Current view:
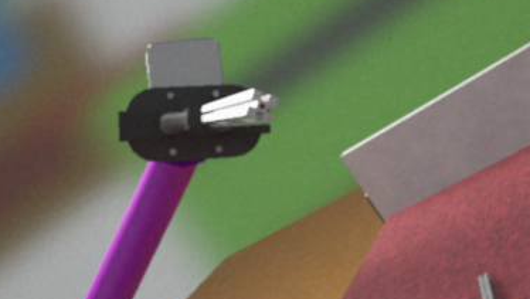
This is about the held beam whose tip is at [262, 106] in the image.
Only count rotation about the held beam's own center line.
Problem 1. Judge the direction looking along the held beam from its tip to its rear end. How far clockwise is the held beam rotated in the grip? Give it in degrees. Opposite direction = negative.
22
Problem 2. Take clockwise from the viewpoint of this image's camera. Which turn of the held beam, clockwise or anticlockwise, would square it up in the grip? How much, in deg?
anticlockwise, 22°
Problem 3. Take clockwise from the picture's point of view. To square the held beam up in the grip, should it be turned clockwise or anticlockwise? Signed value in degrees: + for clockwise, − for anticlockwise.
-22
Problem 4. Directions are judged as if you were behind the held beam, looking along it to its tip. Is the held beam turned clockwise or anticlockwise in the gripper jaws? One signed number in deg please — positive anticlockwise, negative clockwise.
22
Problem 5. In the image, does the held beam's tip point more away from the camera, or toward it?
toward
